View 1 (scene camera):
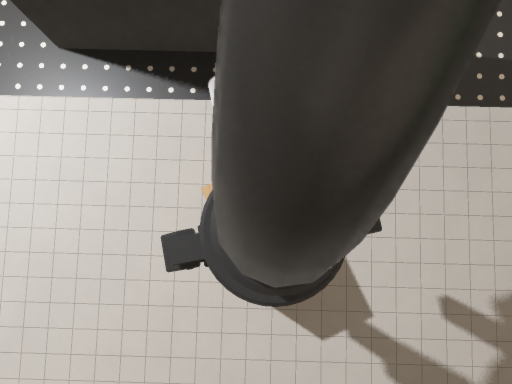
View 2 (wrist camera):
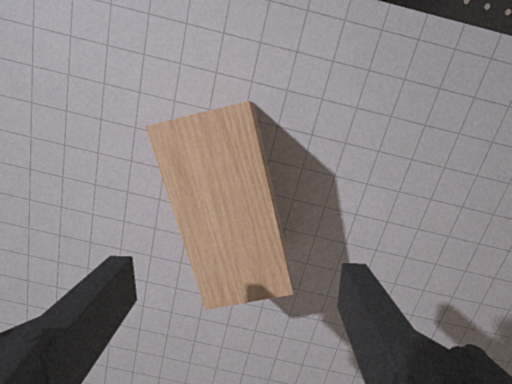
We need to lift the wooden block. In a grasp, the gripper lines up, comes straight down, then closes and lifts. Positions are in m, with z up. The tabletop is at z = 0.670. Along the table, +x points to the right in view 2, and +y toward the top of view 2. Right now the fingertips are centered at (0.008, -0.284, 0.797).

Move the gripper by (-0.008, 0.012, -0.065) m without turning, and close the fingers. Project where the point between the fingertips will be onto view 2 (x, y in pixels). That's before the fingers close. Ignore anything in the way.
(232, 204)

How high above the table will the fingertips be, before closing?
0.062 m

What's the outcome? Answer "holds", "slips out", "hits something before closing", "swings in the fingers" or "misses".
holds
